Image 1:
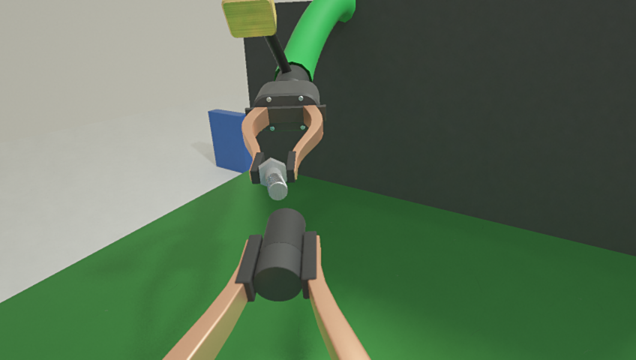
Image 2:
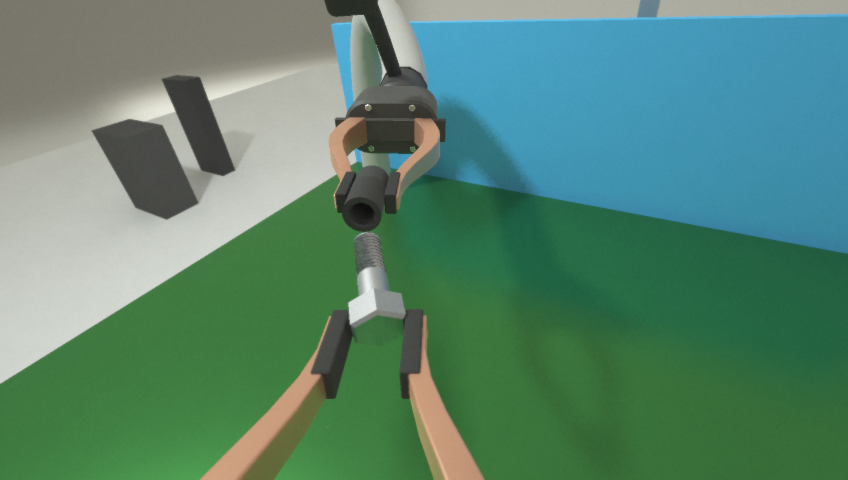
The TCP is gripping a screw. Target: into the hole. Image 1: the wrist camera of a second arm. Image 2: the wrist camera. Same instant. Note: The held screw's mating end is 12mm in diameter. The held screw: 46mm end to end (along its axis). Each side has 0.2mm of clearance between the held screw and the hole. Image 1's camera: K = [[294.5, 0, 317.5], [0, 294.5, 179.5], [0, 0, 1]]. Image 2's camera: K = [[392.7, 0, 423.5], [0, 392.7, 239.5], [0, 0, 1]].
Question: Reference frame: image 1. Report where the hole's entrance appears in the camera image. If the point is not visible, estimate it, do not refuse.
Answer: [286, 224]

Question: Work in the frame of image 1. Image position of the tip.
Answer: [278, 191]

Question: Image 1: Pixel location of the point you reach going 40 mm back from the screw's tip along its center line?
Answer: [272, 173]

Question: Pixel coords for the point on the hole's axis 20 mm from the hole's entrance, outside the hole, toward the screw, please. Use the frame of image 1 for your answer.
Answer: [289, 203]

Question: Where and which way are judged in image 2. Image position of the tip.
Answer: [366, 241]

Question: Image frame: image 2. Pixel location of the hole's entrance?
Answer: [361, 215]

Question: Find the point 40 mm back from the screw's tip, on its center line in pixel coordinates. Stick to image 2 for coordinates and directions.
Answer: [378, 317]

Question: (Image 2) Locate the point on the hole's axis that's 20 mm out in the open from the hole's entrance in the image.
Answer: [354, 236]

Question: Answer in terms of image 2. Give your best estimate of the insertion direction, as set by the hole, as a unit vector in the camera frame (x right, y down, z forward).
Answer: [0.03, -0.54, 0.84]

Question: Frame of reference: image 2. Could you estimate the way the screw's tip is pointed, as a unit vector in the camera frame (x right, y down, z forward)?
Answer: [-0.20, -0.66, 0.72]

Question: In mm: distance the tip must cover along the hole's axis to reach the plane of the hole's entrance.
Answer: 28.7 mm

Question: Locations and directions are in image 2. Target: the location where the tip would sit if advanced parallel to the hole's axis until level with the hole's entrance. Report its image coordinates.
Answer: [376, 209]

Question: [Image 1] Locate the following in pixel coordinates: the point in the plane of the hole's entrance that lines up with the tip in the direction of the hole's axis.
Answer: [271, 220]

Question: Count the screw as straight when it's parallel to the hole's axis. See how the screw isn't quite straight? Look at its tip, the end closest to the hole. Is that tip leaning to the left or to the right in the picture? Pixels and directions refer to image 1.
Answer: Right

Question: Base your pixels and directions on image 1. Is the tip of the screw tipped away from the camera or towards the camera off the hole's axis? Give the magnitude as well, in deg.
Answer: towards, 13 degrees

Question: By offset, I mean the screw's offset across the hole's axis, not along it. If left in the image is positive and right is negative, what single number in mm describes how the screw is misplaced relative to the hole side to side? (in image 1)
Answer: +7.8 mm

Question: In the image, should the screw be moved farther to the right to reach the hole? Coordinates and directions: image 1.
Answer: Yes

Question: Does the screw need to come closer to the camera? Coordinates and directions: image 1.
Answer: No.

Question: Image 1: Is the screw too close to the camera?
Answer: Yes.

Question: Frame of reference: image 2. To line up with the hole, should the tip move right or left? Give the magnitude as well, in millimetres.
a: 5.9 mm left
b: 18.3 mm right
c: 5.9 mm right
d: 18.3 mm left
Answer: a
